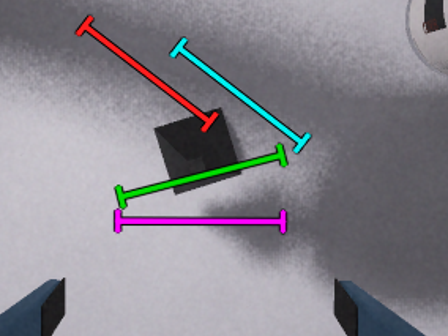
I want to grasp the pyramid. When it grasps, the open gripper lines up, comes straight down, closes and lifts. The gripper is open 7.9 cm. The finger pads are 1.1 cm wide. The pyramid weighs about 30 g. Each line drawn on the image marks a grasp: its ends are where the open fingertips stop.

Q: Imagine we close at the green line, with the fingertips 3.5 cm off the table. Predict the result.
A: It's held firmly, and lifts cleanly.
